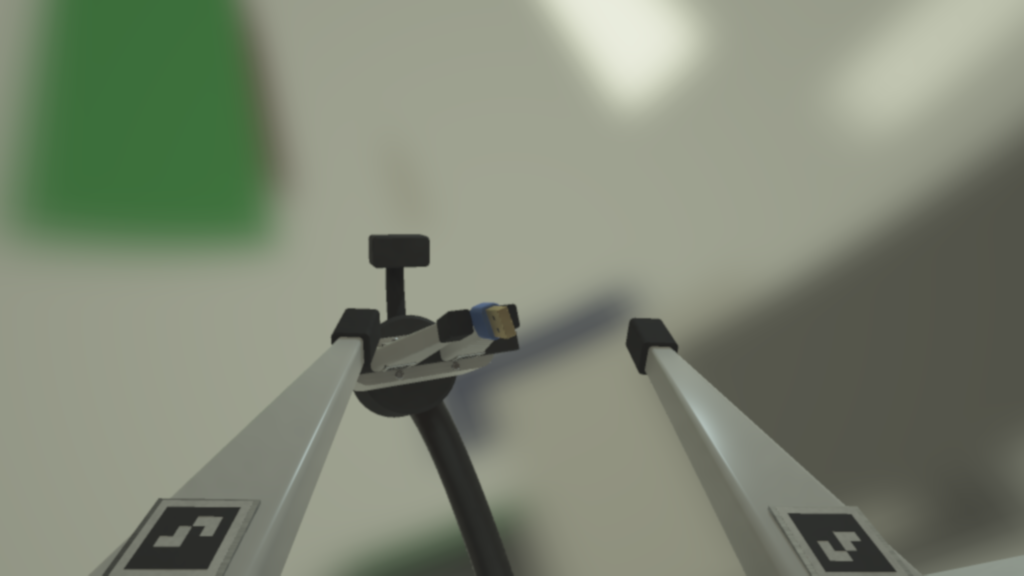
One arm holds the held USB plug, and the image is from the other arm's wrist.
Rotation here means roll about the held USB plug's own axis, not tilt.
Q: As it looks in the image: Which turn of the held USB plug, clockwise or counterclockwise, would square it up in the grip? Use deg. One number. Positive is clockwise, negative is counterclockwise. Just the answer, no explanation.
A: 16
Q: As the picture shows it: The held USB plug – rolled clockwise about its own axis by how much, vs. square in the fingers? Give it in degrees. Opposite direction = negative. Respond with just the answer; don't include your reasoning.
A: -16
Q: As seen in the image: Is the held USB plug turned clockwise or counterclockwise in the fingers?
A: Counterclockwise
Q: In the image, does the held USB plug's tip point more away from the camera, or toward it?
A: Toward
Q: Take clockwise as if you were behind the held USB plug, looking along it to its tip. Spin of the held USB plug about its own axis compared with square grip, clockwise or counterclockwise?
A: Clockwise
